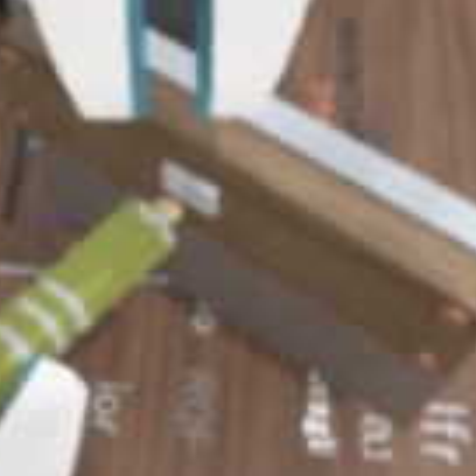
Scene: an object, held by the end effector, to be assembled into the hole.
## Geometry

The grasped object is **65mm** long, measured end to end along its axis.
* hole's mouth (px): (188, 191)
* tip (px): (172, 204)
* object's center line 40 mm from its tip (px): (9, 350)
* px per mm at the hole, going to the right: 5.3
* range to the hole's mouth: 17.9 cm
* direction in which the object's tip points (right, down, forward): [0.68, -0.55, 0.49]

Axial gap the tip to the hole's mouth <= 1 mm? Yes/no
no
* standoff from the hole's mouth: 5.4 mm
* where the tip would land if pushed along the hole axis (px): (189, 183)
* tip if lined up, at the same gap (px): (172, 212)

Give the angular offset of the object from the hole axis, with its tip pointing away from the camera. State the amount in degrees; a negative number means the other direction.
4

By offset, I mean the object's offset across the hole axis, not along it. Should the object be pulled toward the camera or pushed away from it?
pushed

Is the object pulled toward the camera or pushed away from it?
pulled

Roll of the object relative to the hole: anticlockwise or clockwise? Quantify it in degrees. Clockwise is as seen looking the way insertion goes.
Hard to tell from this view: probably between 16° clockwise and 48° anticlockwise. I'd look again from closer, or from another side.
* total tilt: 11°
